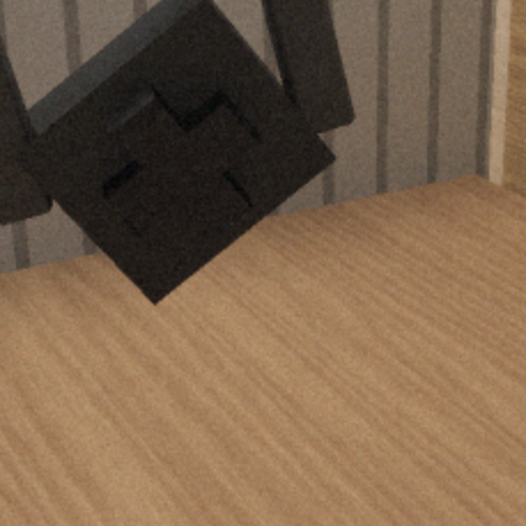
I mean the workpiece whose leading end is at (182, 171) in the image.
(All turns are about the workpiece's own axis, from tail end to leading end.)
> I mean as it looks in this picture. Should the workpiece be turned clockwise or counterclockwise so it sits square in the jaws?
clockwise
